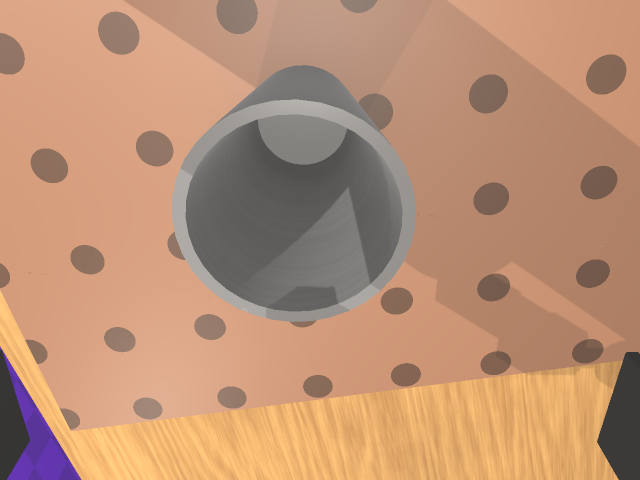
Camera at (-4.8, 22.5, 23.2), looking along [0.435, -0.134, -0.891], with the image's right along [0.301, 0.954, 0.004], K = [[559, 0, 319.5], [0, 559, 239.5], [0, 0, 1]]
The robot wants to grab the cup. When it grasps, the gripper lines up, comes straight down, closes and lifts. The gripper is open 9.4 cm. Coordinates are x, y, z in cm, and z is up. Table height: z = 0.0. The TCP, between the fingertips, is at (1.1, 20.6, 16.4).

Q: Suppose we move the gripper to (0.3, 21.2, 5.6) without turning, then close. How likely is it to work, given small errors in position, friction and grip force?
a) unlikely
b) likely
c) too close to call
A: b

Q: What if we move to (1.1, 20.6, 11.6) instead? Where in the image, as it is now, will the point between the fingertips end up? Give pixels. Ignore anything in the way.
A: (315, 252)

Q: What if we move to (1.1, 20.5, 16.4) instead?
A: (311, 397)
